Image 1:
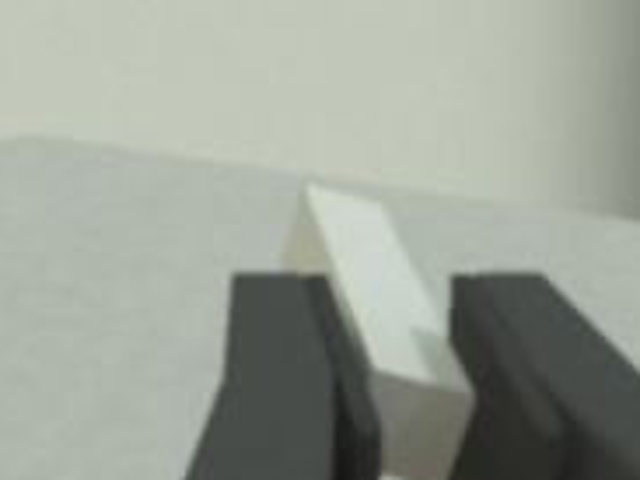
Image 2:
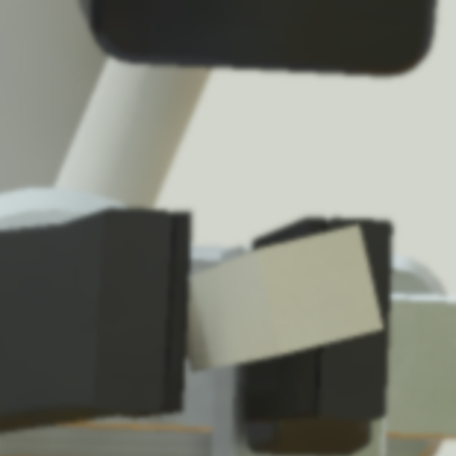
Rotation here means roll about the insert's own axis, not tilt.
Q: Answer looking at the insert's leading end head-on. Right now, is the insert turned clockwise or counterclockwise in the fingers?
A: counterclockwise
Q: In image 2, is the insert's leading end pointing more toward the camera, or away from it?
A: toward
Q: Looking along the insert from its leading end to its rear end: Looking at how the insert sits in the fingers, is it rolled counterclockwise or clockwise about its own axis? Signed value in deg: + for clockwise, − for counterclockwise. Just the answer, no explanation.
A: -15.8
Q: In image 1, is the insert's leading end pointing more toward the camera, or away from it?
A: away
